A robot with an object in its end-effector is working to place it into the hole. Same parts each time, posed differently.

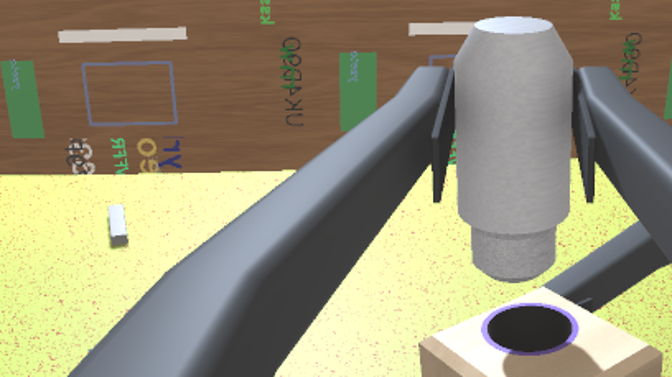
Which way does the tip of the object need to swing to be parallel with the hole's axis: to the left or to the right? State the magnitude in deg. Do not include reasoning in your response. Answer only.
1.0° right
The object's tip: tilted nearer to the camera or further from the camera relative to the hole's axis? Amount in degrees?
0.0°
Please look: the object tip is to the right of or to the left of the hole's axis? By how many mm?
3.2 mm left
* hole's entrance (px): [529, 328]
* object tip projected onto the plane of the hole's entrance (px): [514, 319]

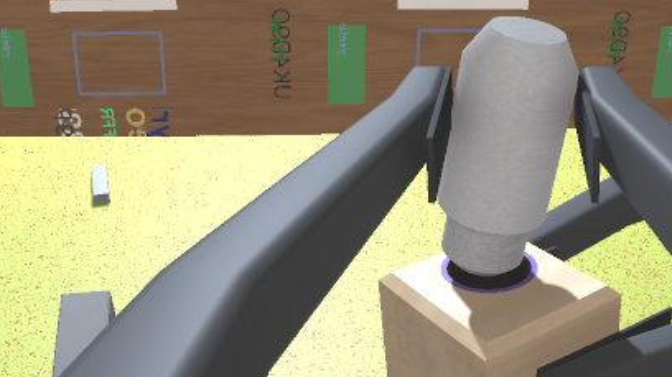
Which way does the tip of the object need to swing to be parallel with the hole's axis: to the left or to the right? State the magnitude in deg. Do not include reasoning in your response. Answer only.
10.7° right
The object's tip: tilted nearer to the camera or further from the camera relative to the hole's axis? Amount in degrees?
4.5° further
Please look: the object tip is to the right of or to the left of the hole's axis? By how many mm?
1.9 mm left
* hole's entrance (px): [489, 267]
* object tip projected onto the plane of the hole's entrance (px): [480, 266]

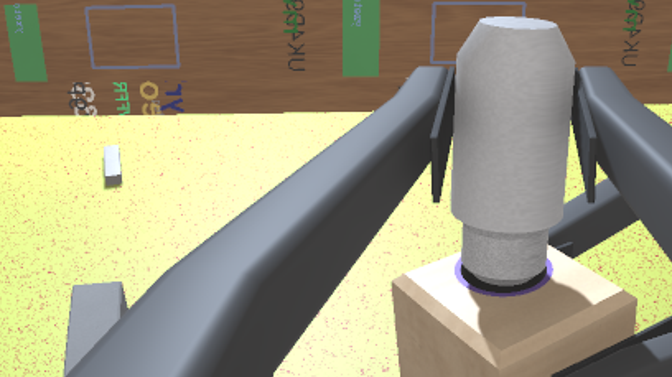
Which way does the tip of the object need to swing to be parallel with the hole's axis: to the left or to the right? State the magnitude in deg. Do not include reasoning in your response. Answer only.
3.6° right
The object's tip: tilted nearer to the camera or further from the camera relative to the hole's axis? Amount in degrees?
7.0° nearer
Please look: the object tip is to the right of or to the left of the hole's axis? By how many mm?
0.1 mm left
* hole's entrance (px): [503, 269]
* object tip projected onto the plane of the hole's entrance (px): [503, 276]

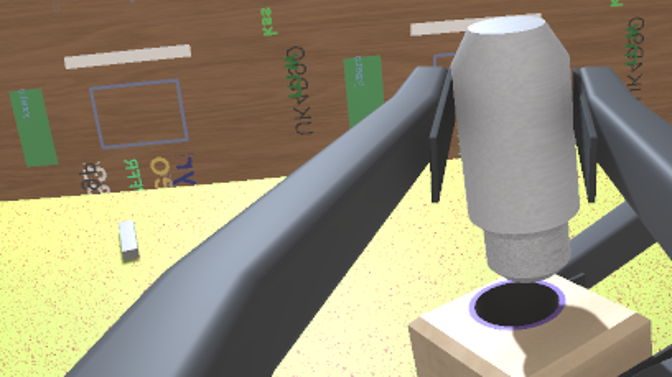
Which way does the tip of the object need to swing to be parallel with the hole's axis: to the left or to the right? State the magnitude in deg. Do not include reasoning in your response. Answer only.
0.1° right
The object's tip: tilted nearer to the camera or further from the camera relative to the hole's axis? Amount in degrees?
0.6° nearer
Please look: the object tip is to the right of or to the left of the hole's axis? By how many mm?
3.5 mm right
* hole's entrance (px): [517, 303]
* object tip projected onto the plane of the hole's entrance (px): [533, 300]

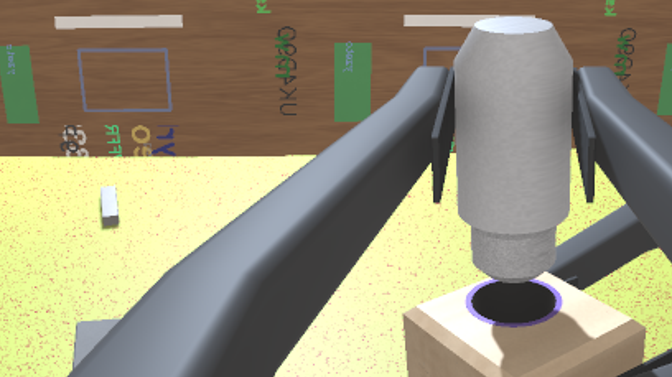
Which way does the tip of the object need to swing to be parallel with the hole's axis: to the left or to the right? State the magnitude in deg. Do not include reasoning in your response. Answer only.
0.0°
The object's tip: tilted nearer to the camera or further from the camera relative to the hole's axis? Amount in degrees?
0.0°
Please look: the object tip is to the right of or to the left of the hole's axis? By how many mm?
0.0 mm
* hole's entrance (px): [513, 300]
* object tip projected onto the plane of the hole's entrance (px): [513, 300]

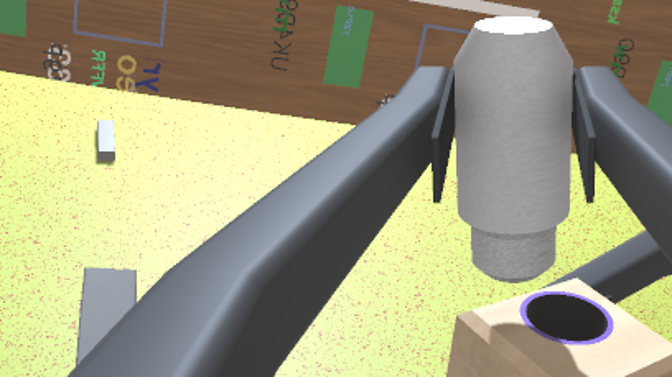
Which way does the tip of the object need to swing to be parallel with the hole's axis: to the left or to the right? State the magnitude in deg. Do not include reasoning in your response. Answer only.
9.9° left
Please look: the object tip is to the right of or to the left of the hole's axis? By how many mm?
13.4 mm left
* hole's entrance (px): [566, 316]
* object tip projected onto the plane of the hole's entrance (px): [505, 309]

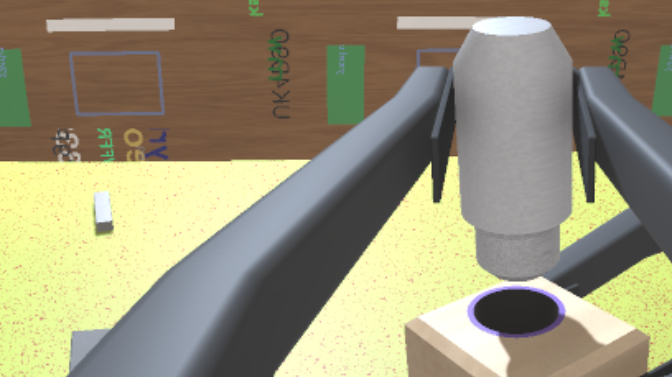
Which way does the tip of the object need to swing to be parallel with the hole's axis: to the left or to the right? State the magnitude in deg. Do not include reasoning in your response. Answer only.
1.5° left
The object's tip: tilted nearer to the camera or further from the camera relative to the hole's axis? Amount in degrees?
1.2° further
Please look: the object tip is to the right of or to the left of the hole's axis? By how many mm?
0.5 mm right
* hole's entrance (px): [516, 310]
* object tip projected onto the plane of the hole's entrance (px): [518, 302]

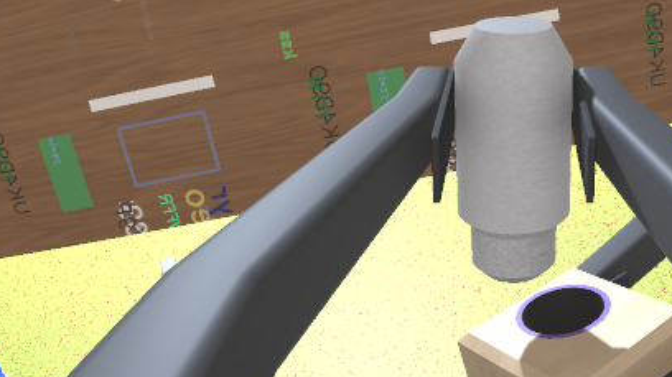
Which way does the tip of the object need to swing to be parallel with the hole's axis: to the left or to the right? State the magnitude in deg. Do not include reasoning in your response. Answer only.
11.2° right
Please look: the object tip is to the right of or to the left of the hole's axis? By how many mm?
8.4 mm left
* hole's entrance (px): [563, 310]
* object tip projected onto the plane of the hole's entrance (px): [525, 316]
